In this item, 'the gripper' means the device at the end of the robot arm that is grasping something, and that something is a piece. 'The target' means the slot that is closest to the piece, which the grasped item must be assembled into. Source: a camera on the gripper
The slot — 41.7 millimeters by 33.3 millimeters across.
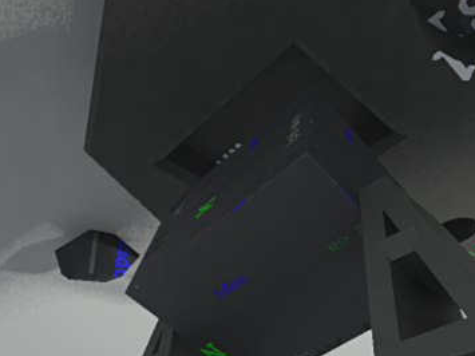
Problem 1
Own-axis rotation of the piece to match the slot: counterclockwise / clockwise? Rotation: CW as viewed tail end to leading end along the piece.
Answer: counterclockwise

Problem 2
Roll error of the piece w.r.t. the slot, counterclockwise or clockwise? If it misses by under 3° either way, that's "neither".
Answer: neither
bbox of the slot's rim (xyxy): [163, 48, 395, 220]
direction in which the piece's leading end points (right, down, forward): [0.06, -0.56, 0.82]
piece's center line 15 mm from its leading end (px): (283, 245)
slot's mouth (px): (278, 151)

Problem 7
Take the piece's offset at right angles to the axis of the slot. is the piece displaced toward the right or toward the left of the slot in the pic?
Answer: toward the right

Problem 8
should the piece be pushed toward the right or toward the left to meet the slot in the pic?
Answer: toward the left
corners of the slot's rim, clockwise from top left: (163, 164), (294, 48), (395, 137), (267, 220)
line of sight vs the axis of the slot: 45°
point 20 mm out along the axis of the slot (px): (283, 221)
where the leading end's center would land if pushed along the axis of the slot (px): (284, 145)
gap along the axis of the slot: 17 mm
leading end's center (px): (289, 203)

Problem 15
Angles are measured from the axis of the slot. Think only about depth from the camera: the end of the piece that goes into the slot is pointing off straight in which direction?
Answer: Away from the camera

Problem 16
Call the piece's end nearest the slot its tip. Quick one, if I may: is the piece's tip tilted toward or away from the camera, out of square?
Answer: Away

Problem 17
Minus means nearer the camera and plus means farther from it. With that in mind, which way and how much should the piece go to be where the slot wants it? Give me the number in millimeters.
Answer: +2 mm

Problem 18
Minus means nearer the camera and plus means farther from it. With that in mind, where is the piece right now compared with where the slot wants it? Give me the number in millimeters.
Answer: -2 mm
